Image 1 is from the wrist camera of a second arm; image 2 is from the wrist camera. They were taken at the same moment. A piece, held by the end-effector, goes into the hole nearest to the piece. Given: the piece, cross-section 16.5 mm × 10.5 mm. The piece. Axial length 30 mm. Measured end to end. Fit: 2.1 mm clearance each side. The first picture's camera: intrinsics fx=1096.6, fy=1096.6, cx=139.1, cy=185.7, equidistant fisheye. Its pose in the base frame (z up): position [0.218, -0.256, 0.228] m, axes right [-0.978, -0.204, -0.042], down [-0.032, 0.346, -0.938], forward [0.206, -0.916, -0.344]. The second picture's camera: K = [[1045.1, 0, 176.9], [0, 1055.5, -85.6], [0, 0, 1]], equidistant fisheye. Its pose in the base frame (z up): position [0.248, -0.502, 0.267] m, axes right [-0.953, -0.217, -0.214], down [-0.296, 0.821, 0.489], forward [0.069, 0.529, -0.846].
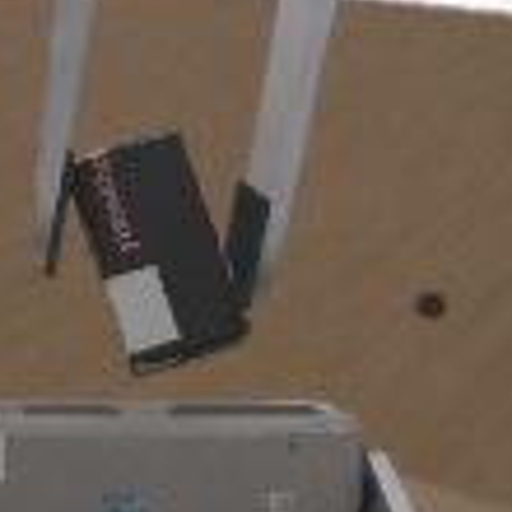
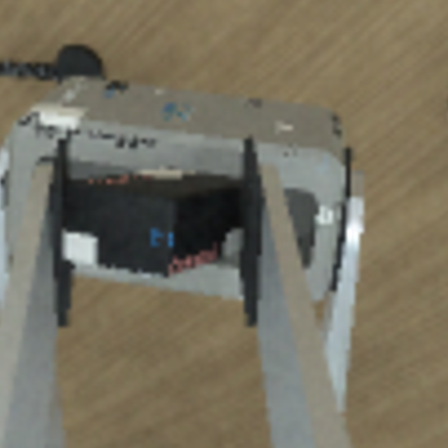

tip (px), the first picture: [192, 356]
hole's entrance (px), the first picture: [242, 410]
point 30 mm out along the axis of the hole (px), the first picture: [242, 183]
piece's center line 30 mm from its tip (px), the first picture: [122, 157]
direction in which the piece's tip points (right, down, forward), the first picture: [0.32, 0.91, -0.28]
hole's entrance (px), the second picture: [251, 227]
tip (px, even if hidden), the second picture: [209, 207]
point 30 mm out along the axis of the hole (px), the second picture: [233, 306]
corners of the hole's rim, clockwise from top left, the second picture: [191, 175], [321, 191], [309, 277], [183, 260]
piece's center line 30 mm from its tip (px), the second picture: [113, 228]
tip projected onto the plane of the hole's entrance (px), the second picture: [214, 192]
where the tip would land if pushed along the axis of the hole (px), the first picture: [192, 407]
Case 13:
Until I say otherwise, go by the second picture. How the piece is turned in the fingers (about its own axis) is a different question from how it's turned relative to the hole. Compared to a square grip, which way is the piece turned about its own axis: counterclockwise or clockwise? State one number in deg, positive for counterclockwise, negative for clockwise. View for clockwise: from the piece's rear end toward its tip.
-6
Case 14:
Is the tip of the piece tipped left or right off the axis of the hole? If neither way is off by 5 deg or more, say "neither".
right
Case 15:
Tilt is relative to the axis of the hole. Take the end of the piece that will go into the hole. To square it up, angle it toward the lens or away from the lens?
Toward the lens
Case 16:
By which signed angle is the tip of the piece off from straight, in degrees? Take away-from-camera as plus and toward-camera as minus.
+8°
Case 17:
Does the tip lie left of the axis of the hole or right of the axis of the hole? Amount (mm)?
left, 7.2 mm
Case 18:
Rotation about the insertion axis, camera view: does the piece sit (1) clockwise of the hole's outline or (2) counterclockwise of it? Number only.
2
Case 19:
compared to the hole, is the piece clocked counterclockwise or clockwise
counterclockwise
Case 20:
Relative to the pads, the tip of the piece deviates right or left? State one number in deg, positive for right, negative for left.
27
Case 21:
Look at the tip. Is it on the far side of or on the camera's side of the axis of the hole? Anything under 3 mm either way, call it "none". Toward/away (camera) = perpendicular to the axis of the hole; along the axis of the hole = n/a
camera's side
